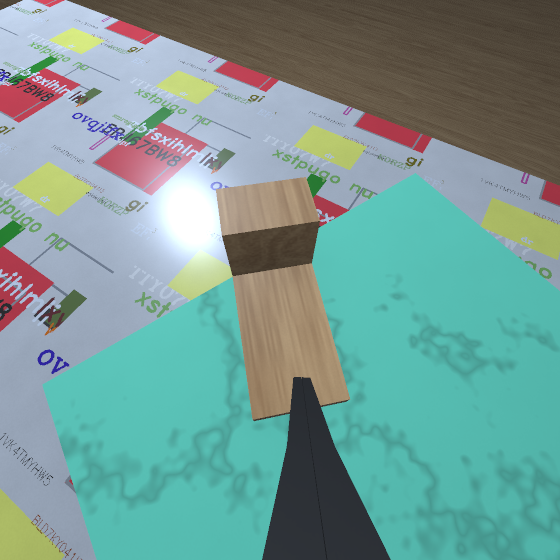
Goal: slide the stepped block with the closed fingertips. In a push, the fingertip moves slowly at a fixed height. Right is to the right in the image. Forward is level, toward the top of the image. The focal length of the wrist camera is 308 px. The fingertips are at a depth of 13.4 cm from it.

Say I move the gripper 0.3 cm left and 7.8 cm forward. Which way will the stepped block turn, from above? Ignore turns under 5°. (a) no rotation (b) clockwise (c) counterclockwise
c
